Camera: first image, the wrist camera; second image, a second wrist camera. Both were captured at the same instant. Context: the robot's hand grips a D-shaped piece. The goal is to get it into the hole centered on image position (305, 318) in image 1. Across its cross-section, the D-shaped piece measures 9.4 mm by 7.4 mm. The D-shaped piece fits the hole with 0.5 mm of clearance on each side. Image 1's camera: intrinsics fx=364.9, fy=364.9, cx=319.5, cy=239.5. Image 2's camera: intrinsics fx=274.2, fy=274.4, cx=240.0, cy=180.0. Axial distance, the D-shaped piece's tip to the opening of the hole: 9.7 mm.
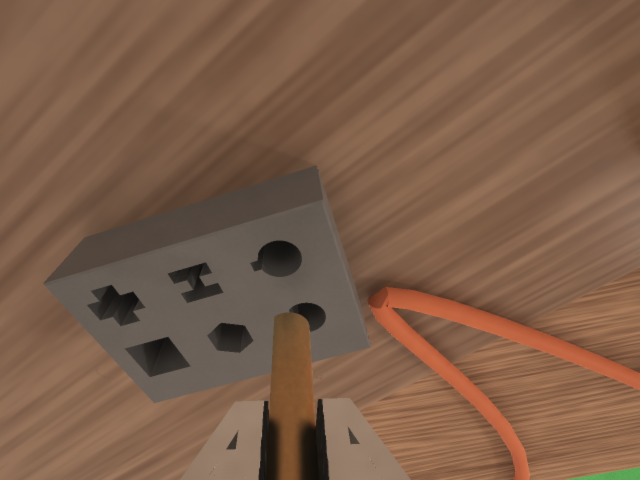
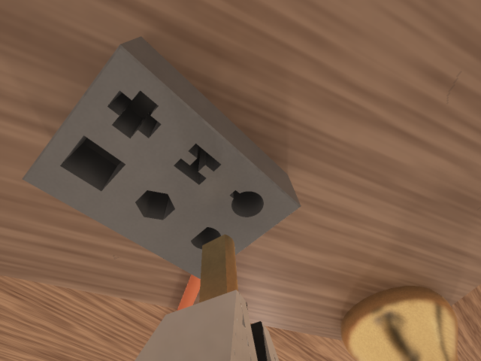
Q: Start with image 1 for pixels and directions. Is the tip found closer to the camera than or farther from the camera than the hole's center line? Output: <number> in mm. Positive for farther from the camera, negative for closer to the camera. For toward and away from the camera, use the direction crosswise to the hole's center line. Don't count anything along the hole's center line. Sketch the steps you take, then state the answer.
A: Image 1: tip at (288,326), hole at (305,318)
Image 2: tip at (218,243), hole at (205,238)
Let g be the gap along the axis, d the offset away from image 1's camera, and s the offset to the right in image 1
s ≈ -4.2 mm
In image 1 it looks 1.6 mm out along the axis: 0.7 g + 0.72 d + 0.02 s = 1.6
In image 2 it looks 3.7 mm across the axis (right is positive): -0.84 d + 0.54 s = 3.7
Solving: g = 9.7 mm, d = -7.1 mm
So: -7.1
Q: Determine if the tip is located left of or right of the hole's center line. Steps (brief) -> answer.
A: Tip at (288,326), hole at (305,318)
Gap along the axis ≈ 9.7 mm
Pushed straight in, it lands at (288,297)
Its miss has a component of 16.7 px left
Scale that way ≈ 4.0 px/mm
Offset = 16.7 / 4.0 = 4.2 mm
So: Left
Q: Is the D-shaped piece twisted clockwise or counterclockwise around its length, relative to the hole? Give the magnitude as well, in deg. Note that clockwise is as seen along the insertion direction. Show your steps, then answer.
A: Across its tip, its midline runs from (274,327) to (302,325)
Matched to the hole, that would run from (275,329) to (301,322)
So it's rolled about 14° clockwise
So: 14° clockwise
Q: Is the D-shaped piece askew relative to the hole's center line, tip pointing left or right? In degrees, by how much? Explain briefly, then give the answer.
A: Tip at (288,326)
30 mm back along its center line: (287,469)
If it were straight, that would be at (288,469)
The difference has a component of 0.5 px left
At about 6.58 px/mm, that's 0.5 / 6.58 = 0.1 mm
Its rear end leans asin(0.1 / 30) = 0° that way
So: 0°
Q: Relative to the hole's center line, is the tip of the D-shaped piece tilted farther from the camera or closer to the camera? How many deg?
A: 0°
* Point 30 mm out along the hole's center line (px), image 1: (311,432)
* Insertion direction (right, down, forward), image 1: [-0.07, -0.53, 0.84]
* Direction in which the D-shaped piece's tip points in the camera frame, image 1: [-0.07, -0.53, 0.85]
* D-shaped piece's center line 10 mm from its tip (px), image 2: (218,271)
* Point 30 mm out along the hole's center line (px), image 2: (201,325)
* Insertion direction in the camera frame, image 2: [-0.07, -0.53, 0.84]
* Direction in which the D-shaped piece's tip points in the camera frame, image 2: [-0.08, -0.53, 0.85]
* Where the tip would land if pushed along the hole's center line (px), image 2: (218,222)
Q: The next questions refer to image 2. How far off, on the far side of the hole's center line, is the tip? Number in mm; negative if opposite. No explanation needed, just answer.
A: -7.3
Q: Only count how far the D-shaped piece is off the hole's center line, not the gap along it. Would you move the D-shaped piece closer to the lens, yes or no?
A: No
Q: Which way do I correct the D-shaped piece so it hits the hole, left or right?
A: left
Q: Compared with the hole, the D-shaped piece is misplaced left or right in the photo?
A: Right
